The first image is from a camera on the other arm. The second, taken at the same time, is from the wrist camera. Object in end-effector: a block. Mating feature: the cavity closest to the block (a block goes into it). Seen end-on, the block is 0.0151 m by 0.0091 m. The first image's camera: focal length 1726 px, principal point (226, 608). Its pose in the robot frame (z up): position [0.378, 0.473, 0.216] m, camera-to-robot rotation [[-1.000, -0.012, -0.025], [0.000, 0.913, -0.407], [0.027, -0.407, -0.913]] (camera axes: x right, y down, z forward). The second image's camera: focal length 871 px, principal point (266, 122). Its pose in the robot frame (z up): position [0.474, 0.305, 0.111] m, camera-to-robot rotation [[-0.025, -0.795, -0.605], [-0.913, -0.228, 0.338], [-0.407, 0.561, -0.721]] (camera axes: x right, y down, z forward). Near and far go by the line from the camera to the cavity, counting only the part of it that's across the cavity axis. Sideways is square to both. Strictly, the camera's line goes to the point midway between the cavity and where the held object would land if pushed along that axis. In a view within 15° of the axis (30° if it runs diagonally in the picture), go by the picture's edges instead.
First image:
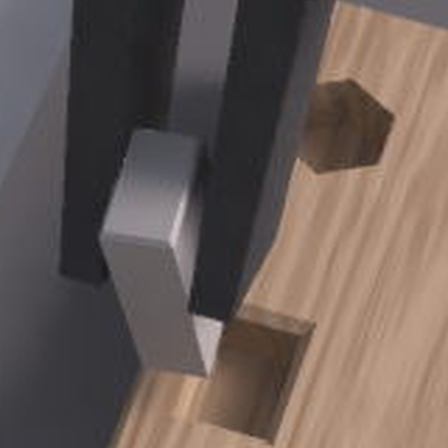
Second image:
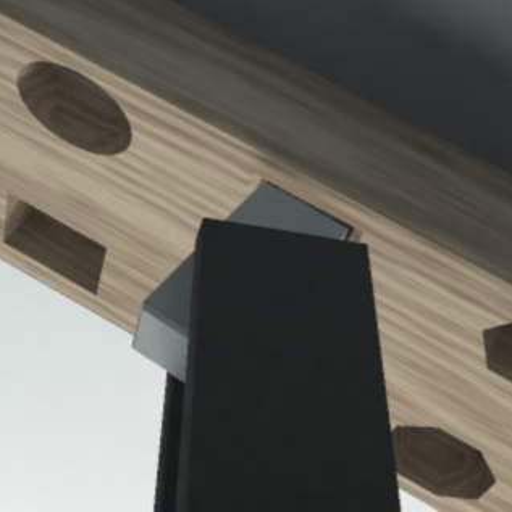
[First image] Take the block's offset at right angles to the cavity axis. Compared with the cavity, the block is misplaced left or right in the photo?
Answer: Left

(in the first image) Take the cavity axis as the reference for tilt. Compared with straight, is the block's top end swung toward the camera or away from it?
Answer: The top end is swung toward the camera.

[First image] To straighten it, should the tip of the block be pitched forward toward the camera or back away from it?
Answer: The tip should be pitched forward toward the camera.

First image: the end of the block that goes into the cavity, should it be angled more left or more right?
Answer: left

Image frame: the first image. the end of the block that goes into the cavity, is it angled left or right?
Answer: right

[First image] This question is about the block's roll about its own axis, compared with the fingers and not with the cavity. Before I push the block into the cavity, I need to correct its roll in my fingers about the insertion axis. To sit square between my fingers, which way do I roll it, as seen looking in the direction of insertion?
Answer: Clockwise

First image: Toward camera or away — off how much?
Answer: 3.0 mm away from the camera.

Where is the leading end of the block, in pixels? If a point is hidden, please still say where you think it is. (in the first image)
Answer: (189, 325)

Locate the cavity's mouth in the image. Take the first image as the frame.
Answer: (244, 369)

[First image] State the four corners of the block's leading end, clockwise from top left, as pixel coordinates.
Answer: (174, 275), (230, 284), (205, 376), (148, 366)

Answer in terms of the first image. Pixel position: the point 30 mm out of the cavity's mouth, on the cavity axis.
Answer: (253, 236)

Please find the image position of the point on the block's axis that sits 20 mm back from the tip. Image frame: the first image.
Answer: (168, 245)

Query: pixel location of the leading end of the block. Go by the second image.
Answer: (299, 223)

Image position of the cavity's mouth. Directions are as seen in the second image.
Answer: (294, 228)

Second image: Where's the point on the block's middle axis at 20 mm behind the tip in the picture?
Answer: (235, 297)

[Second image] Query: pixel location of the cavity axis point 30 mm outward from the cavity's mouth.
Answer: (214, 364)

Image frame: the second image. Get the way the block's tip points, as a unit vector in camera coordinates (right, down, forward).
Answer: [0.47, -0.42, 0.77]

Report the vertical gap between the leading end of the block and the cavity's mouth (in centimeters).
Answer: 0.58

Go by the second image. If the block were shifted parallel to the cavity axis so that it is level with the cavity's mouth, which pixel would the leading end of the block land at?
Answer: (312, 200)

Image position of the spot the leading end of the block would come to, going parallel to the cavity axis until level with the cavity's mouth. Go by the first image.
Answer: (189, 348)
